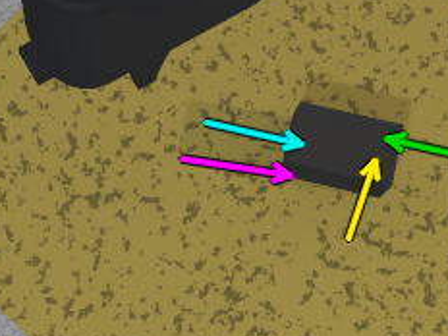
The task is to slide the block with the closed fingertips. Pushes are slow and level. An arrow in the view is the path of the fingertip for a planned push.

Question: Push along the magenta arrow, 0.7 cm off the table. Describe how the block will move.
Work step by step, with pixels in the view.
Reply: The push goes from (182, 158) to (289, 175).
In the view, it goes mostly right.
The center of mass is at (340, 150).
The push's line passes below the center of mass.
Pushing right, below the center of mass, turns it counterclockwise.
Answer: It slides, and turns counterclockwise by about 10° (seen from above).
